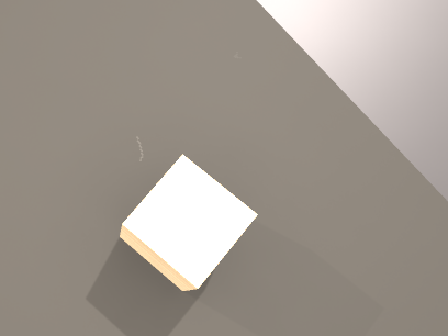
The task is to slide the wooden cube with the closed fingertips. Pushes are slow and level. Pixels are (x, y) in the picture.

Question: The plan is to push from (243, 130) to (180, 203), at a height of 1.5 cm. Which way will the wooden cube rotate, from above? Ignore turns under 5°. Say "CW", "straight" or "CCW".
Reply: CCW
